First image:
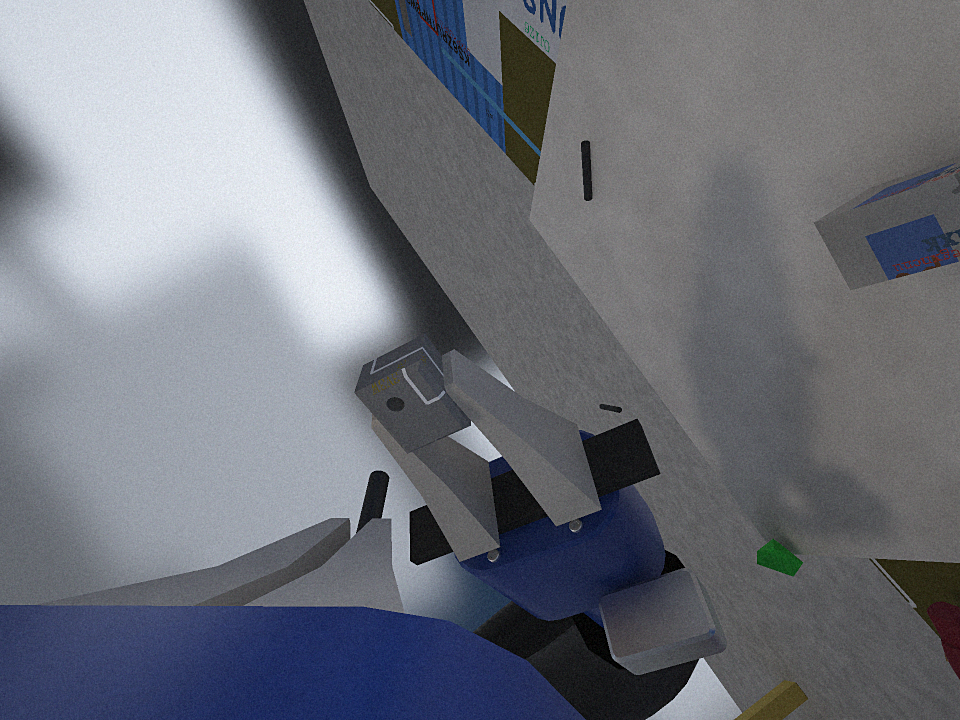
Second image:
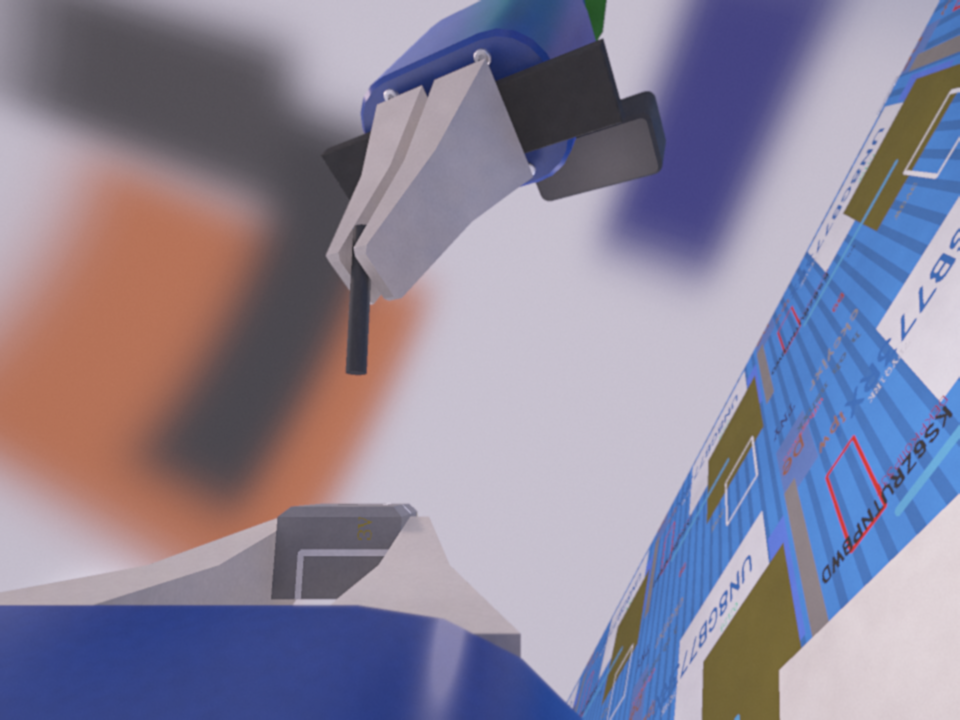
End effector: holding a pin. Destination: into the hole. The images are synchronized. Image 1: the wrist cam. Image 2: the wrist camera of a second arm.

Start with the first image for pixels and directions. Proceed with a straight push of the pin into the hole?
Yes. It's lined up and straight, so push it straight in.
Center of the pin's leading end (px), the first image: (379, 477)
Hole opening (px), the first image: (395, 404)
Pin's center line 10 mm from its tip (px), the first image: (372, 509)
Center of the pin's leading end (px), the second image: (356, 373)
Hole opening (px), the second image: (349, 504)
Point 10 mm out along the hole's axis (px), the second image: (352, 457)
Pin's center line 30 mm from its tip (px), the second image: (362, 251)
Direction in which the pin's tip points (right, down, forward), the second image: [0.00, 0.97, -0.22]
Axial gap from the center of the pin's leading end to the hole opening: 29.0 mm
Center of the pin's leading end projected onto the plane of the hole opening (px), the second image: (349, 504)
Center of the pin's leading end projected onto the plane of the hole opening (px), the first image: (395, 404)
